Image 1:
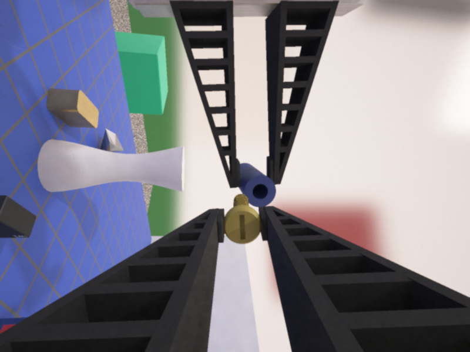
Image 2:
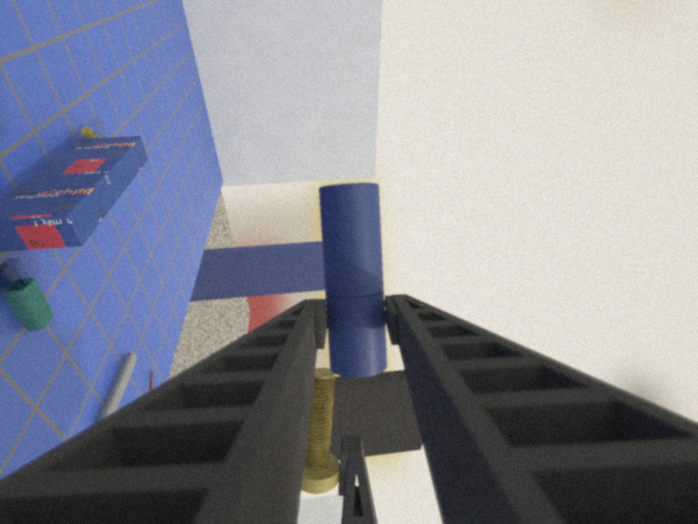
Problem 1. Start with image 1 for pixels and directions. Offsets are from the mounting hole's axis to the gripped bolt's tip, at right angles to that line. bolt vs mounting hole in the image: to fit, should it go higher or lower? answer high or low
high
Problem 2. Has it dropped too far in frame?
Yes
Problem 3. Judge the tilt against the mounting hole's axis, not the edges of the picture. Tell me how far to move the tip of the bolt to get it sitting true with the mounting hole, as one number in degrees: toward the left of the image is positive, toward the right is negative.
7°
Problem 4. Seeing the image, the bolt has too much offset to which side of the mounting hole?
The left
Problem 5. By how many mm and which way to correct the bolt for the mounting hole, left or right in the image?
11.1 mm right
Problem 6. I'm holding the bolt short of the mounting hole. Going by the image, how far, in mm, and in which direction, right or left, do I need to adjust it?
11.1 mm, right
